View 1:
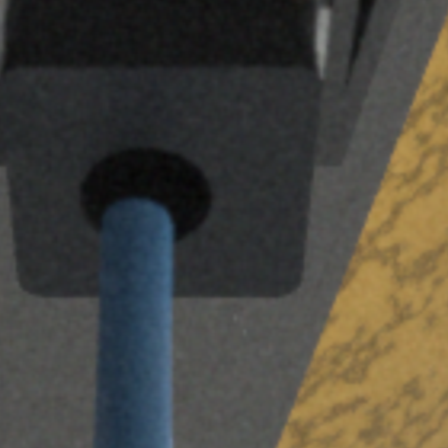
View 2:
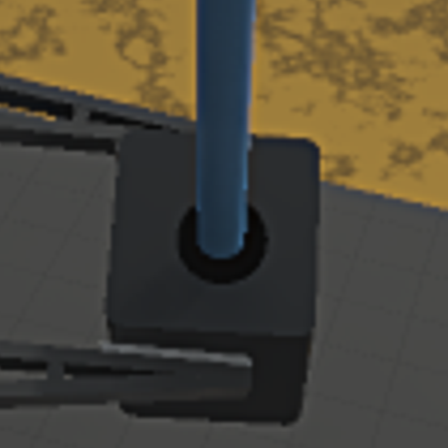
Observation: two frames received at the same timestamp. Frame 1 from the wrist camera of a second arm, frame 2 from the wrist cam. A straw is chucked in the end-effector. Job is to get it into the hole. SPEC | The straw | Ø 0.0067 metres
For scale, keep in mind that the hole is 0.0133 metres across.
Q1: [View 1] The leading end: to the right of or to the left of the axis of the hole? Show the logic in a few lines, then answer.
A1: Leading end at (136, 224), hole at (145, 199)
Gap along the axis ≈ 3.8 mm
Pushed straight in, it lands at (136, 198)
Its miss has a component of 8.8 px to the left
Scale that way ≈ 10.1 px/mm
Offset = 8.8 / 10.1 = 0.9 mm
Final answer: Left

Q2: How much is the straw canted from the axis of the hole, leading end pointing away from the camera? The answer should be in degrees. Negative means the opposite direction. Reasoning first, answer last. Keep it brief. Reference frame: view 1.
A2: If it were straight, the straw would be seen about 43° from end-on
It's seen about 43° from end-on
Its back end leans 43 - 43 = 0°
Final answer: 0

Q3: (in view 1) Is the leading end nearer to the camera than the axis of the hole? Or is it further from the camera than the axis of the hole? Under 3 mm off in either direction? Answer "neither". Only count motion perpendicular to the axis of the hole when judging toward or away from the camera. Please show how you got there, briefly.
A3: View 1: leading end at (136, 224), hole at (145, 199)
View 2: leading end at (220, 236), hole at (222, 239)
Let g be the gap along the axis, d the offset away from view 1's camera, and s the offset to the right in view 1
s ≈ -0.9 mm
In view 1 it looks 2.5 mm out along the axis: 0.67 g + 0.74 d = 2.5
In view 2 it looks -0.2 mm across the axis (right is positive): 1.0 d + 0.06 s = -0.2
Solving: g = 3.9 mm, d = -0.1 mm
Final answer: neither
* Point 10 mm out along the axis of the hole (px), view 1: (144, 270)
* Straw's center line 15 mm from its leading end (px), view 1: (134, 339)
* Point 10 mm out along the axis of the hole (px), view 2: (222, 215)
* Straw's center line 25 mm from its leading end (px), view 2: (222, 171)
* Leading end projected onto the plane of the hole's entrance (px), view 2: (220, 245)
